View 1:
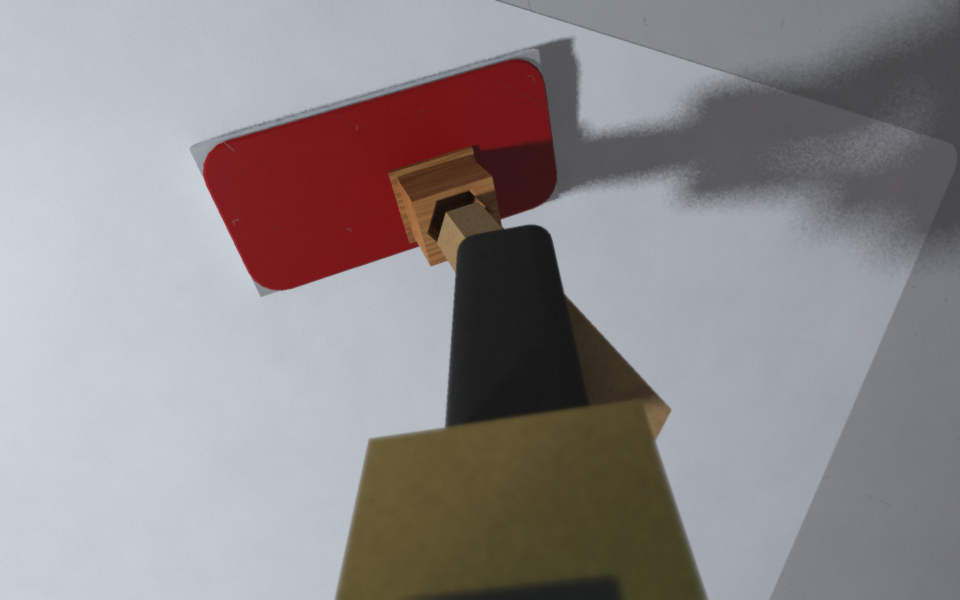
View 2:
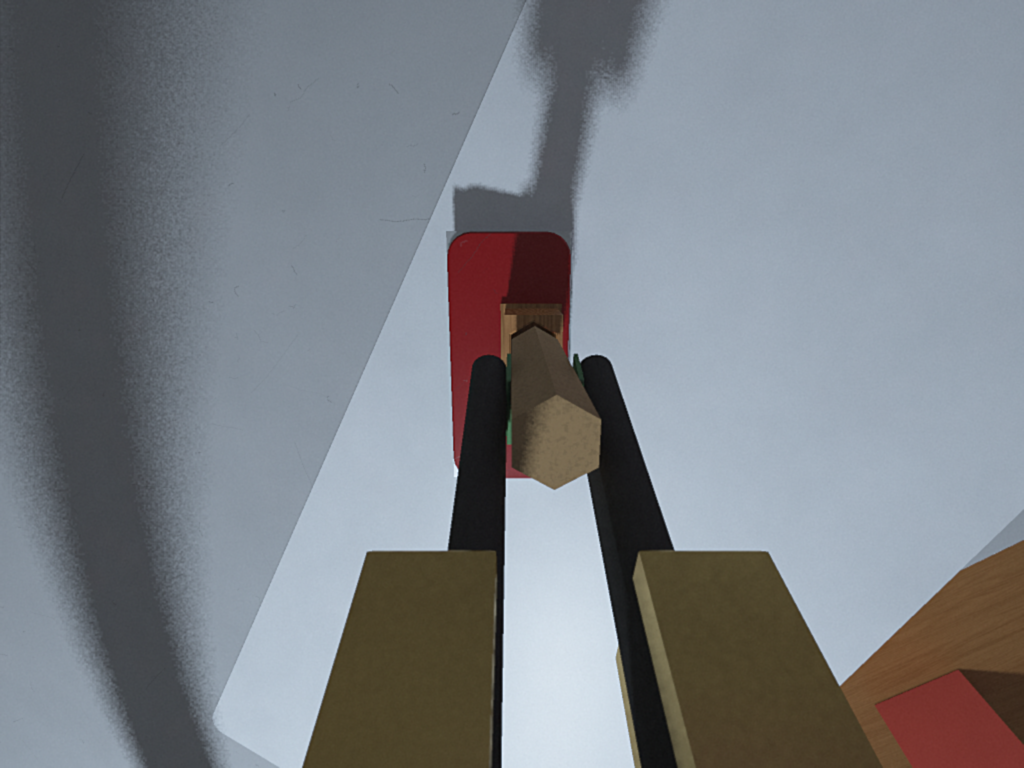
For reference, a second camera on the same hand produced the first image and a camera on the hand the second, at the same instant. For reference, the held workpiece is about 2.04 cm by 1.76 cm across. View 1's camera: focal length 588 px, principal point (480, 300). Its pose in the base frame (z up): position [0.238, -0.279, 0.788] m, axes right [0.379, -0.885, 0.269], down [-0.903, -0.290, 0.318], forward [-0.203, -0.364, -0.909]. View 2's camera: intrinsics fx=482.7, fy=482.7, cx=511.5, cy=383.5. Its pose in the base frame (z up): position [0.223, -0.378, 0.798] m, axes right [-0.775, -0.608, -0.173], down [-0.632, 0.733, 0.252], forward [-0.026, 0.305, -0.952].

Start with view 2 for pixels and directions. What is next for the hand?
It's lined up and straight, so push it straight in.
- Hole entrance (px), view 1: (460, 222)
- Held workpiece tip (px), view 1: (468, 232)
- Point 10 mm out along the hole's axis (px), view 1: (469, 234)
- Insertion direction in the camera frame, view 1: [-0.31, -0.47, 0.83]
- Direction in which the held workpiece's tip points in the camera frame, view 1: [-0.31, -0.47, 0.83]
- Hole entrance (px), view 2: (533, 347)
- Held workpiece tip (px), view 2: (534, 352)
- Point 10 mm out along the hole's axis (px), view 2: (534, 352)
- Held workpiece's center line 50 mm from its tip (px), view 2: (542, 386)
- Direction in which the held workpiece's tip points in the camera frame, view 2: [0.00, -0.26, 0.97]
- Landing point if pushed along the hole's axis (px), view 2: (533, 348)
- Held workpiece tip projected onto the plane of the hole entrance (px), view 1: (460, 222)
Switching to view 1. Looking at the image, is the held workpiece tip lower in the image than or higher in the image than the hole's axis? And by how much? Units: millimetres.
Lower, 0.1 mm
